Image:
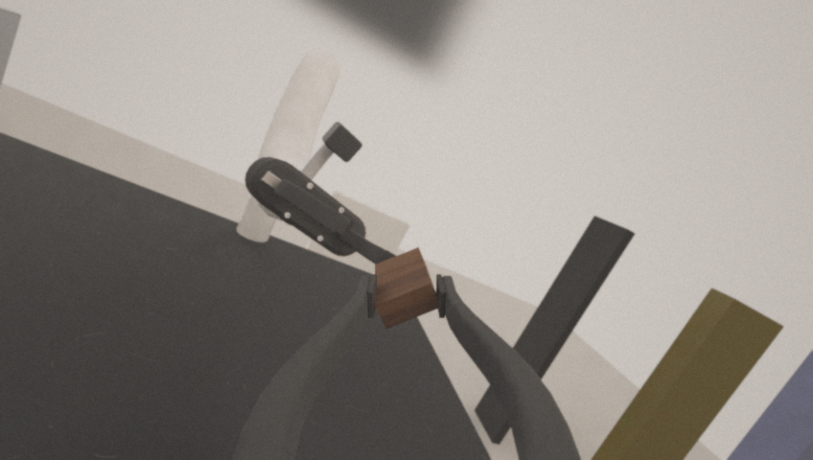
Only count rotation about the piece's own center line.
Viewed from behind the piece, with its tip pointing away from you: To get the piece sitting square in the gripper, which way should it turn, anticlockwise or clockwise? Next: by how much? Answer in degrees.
Clockwise, 22°
